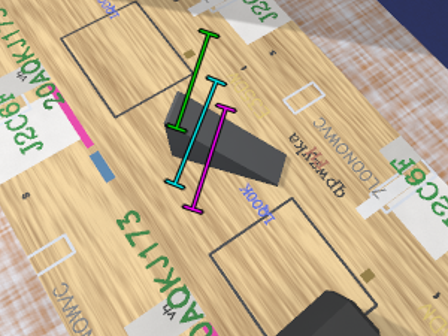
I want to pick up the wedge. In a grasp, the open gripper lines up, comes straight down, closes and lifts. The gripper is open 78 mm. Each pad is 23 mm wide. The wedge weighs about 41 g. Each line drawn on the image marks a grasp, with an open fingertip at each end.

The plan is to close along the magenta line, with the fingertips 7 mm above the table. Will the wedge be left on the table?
No.
